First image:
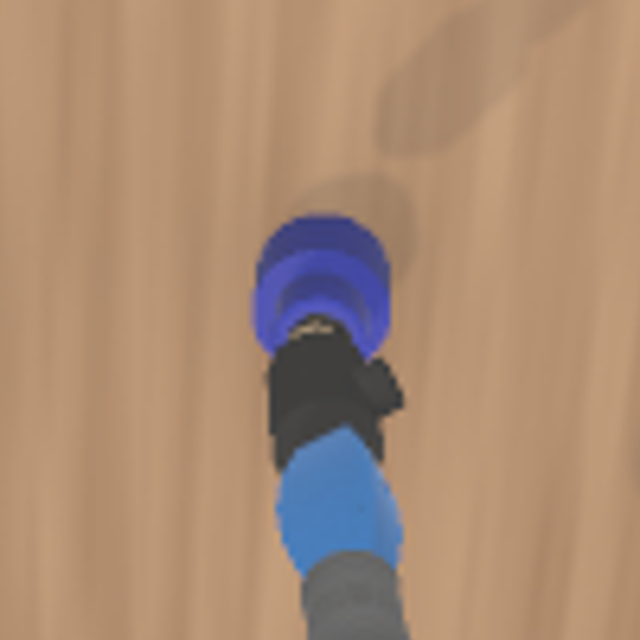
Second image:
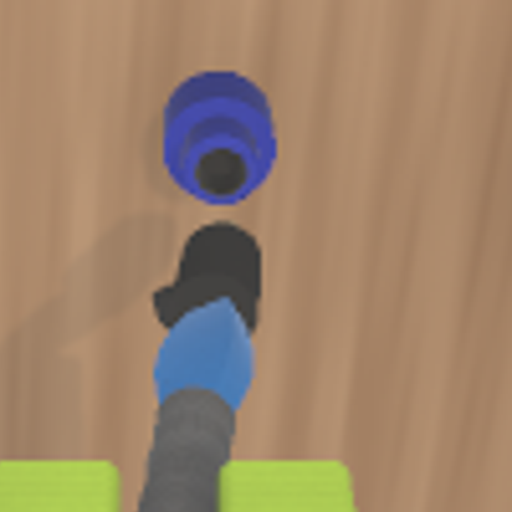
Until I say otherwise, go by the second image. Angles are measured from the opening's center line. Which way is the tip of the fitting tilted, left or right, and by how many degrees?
Right, 5 degrees
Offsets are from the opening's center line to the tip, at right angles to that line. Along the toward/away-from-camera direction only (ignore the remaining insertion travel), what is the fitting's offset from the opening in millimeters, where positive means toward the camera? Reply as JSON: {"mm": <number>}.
{"mm": -3.5}
